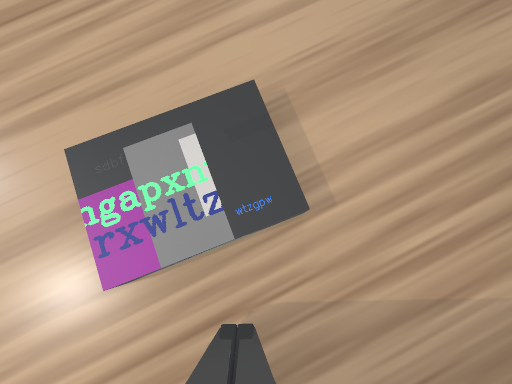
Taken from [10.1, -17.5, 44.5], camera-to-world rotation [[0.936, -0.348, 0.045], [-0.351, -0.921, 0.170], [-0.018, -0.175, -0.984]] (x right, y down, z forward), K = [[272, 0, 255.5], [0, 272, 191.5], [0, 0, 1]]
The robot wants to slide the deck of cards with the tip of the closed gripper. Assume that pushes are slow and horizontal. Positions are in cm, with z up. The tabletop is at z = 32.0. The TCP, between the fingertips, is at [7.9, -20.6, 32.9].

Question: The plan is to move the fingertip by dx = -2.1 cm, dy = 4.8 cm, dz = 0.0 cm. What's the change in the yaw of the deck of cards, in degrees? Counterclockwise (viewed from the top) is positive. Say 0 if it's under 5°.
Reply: -19

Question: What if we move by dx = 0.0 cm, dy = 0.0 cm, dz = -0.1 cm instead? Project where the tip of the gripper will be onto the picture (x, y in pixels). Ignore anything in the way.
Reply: [238, 333]

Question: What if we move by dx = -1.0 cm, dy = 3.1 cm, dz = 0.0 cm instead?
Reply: [189, 267]

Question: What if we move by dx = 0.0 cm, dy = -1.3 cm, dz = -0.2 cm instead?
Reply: [249, 365]
